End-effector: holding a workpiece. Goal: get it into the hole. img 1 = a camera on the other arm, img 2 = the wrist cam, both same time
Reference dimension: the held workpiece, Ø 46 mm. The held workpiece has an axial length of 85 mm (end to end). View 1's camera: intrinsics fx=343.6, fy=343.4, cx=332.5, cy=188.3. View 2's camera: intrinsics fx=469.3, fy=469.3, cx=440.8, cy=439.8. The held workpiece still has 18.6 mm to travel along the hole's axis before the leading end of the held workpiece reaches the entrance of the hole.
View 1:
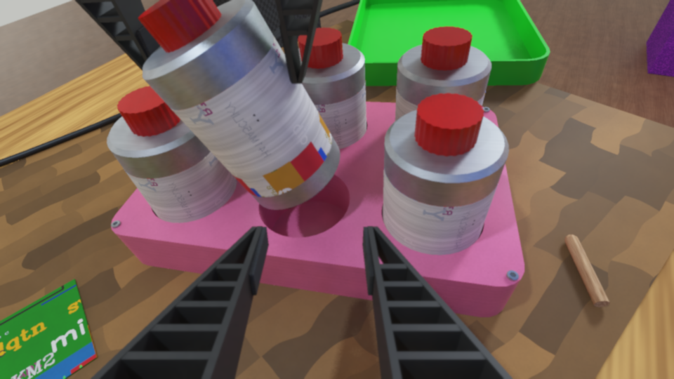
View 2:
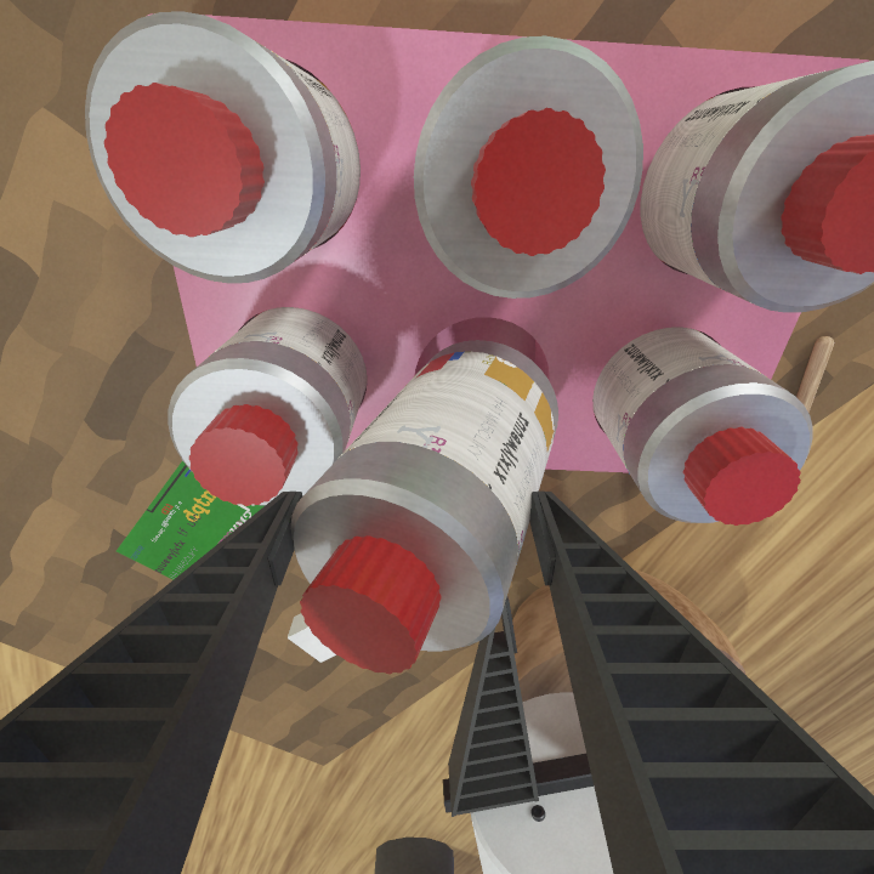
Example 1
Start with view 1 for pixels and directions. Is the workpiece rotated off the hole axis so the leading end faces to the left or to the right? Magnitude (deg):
Right, 19.5 degrees

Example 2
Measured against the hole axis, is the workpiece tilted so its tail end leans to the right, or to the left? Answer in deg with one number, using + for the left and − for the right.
19.5

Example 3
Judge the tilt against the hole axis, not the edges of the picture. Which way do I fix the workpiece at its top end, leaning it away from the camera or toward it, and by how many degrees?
Toward the camera, 5.3°
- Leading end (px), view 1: [298, 173]
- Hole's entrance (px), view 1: [304, 200]
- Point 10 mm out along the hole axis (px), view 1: [301, 186]
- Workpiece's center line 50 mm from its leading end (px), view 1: [234, 87]
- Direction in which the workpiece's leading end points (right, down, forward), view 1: [0.43, 0.64, 0.64]
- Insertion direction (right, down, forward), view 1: [0.09, 0.69, 0.72]
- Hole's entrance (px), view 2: [481, 384]
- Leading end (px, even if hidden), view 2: [485, 407]
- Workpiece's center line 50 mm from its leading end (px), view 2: [428, 507]
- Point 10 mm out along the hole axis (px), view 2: [483, 396]
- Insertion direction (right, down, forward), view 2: [0.00, -0.51, 0.86]
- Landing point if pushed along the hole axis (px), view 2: [481, 383]
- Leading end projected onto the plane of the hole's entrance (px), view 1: [304, 199]

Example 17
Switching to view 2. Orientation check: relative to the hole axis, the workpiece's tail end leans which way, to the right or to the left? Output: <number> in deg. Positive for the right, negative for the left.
-20.1

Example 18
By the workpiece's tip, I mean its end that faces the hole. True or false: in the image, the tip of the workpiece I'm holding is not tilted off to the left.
True
